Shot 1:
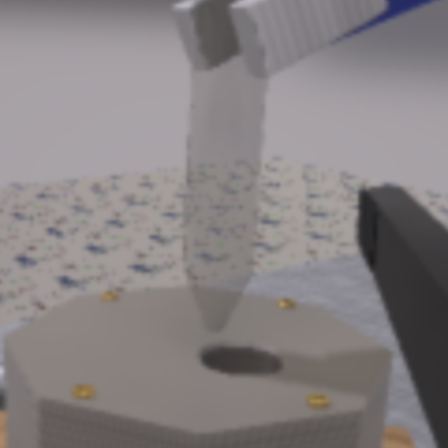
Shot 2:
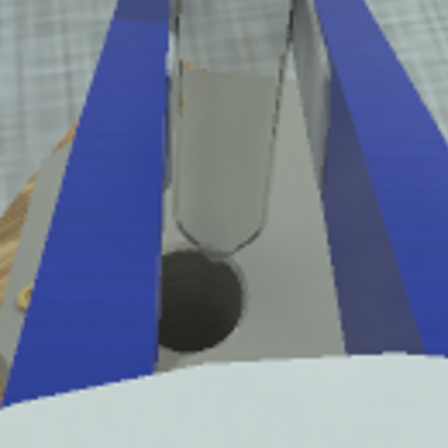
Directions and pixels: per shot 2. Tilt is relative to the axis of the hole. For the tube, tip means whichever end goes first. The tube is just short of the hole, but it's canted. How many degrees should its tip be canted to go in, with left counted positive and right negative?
-2°

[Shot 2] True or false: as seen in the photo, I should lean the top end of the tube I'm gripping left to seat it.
True

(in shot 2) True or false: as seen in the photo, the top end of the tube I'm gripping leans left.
False

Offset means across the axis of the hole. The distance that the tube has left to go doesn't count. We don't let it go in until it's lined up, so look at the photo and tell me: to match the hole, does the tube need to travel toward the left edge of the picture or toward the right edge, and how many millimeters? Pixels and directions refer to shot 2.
Toward the left edge, 5.4 mm

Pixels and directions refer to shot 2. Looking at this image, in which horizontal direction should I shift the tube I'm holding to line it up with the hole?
To the left.

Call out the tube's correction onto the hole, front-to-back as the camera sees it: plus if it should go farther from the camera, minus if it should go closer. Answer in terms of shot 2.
-5.1 mm

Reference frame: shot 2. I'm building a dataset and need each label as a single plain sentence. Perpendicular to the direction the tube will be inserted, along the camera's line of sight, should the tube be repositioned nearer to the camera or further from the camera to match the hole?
It should be repositioned nearer to the camera.

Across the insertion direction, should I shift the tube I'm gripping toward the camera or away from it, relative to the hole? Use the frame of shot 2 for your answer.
I should shift it toward the camera.

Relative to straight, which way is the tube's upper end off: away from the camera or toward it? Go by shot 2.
Its upper end is off toward the camera.

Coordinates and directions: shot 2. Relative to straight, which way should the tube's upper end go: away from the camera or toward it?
Its upper end should go away from the camera.
